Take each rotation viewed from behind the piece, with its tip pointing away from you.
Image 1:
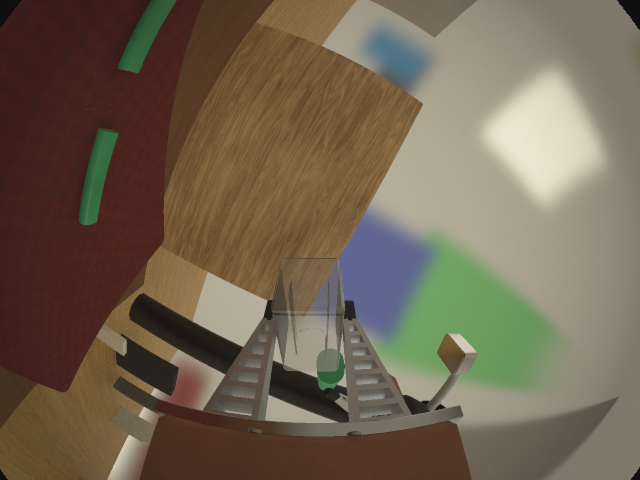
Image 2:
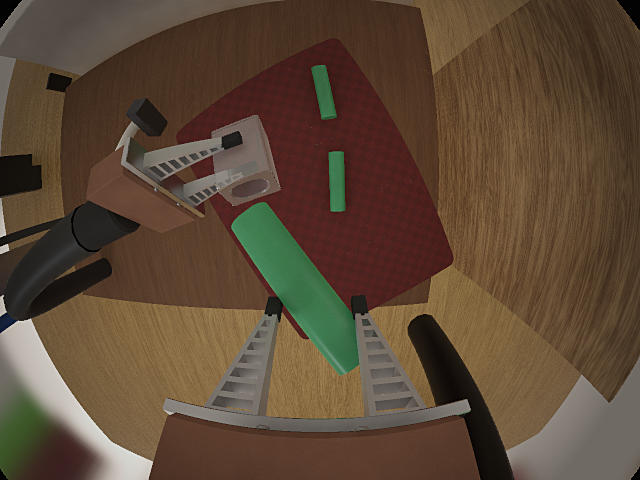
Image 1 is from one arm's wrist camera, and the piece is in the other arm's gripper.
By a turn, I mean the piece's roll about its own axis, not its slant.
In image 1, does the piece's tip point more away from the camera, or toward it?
toward
